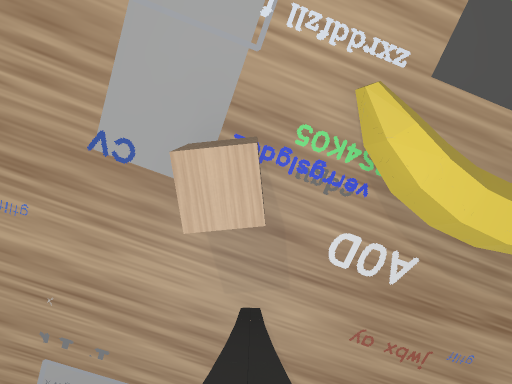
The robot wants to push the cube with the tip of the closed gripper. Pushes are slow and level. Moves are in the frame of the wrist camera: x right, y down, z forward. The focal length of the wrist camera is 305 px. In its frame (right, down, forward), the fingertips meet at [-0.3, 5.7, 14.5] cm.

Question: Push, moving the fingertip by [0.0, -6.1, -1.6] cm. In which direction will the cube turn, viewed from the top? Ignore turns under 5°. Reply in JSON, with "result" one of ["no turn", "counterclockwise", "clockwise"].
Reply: {"result": "counterclockwise"}

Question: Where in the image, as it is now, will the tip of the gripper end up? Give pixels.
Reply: [250, 183]

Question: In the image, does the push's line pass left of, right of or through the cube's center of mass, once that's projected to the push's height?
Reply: Right of it
